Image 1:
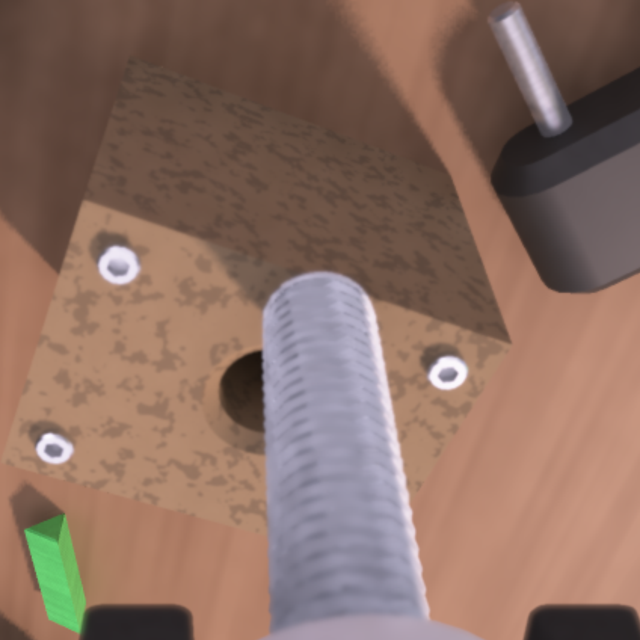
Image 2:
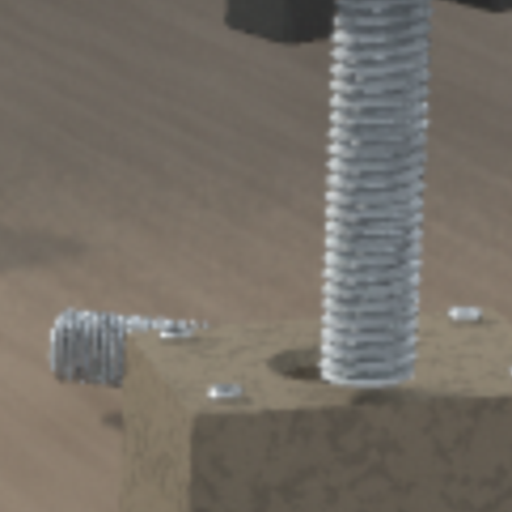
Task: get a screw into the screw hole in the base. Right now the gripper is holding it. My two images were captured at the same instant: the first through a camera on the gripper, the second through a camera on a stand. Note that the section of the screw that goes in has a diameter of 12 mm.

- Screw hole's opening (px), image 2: (331, 364)
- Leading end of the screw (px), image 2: (367, 375)
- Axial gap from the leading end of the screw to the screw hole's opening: 2.8 mm
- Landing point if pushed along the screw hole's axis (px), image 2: (366, 397)
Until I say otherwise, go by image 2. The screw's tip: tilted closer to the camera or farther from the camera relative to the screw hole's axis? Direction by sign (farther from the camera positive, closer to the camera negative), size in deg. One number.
-0.4
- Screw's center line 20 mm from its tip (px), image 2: (374, 216)
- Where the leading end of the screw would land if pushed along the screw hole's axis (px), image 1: (316, 302)
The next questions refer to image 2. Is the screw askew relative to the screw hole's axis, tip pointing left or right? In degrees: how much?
1.1 degrees right
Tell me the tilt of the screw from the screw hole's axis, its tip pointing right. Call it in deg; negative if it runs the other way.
1.1
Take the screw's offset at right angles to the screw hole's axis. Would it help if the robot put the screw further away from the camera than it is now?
Yes
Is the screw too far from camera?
No
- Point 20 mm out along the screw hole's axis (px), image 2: (340, 210)
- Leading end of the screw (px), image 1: (318, 316)
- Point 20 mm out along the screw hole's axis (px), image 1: (273, 524)
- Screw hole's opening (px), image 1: (271, 402)
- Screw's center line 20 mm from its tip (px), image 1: (330, 439)
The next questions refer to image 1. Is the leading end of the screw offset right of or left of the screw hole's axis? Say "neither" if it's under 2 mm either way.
Right
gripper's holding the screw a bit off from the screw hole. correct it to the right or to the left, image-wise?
to the left
